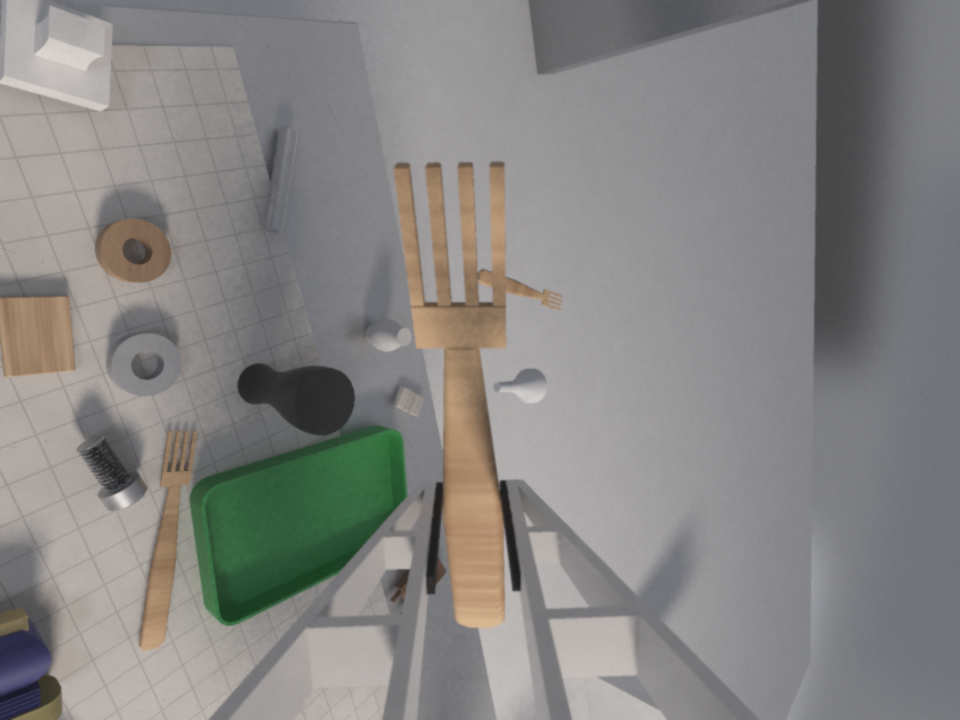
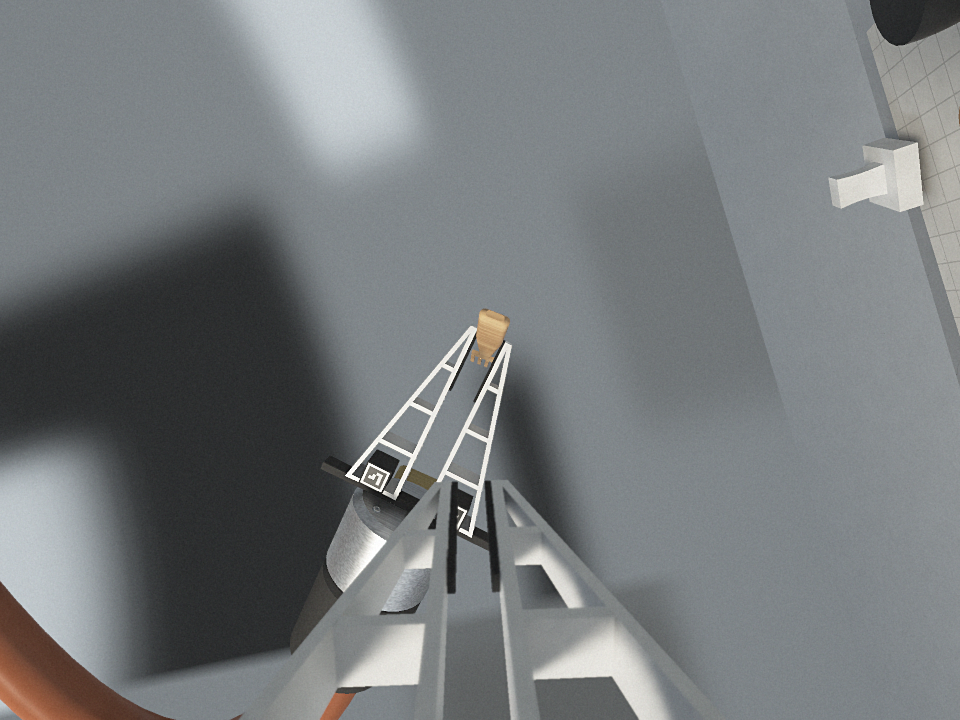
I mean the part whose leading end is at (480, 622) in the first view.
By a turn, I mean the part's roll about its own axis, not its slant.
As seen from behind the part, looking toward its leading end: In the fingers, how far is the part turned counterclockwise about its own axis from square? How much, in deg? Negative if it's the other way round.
-4.6

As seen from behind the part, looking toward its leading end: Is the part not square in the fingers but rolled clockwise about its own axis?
Yes

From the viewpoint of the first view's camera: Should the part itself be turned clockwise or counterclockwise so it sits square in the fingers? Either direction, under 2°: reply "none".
Counterclockwise

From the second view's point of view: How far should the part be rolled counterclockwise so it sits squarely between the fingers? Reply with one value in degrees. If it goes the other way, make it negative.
-4.6
